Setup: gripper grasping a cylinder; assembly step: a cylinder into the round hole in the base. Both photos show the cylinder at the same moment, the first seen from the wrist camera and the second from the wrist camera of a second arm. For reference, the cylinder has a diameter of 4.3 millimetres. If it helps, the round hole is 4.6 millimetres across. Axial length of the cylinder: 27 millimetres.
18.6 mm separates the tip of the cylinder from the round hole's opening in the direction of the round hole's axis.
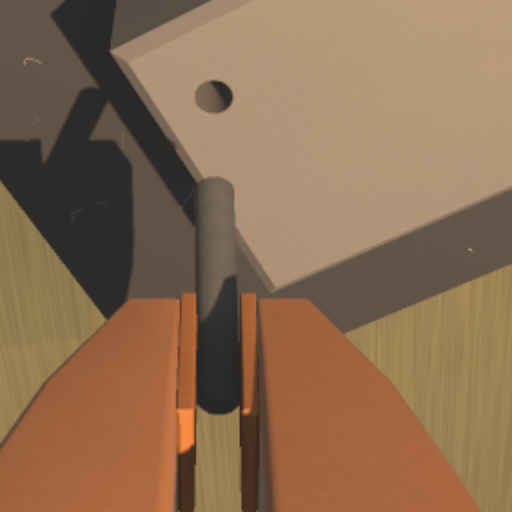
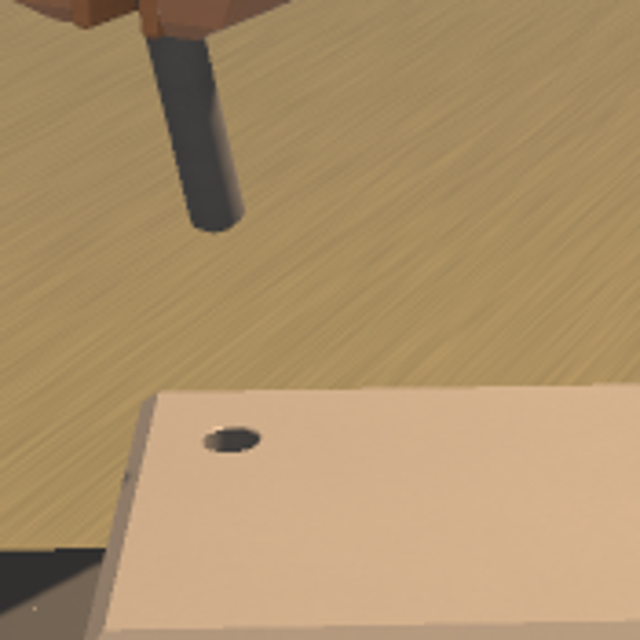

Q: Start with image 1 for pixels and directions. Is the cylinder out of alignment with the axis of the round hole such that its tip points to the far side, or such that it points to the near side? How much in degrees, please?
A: Near side, 18°
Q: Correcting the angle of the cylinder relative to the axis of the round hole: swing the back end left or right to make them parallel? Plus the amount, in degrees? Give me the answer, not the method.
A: Left, 1°
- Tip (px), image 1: [214, 185]
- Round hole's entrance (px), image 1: [213, 97]
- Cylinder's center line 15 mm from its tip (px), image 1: [216, 299]
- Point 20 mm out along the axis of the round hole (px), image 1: [214, 188]
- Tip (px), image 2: [219, 220]
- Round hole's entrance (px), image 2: [231, 439]
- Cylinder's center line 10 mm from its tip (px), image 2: [193, 114]
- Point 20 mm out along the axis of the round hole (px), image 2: [222, 201]
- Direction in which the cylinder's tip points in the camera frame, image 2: [0.13, 0.83, 0.54]
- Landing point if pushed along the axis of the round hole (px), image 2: [227, 441]
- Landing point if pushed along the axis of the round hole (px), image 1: [213, 101]
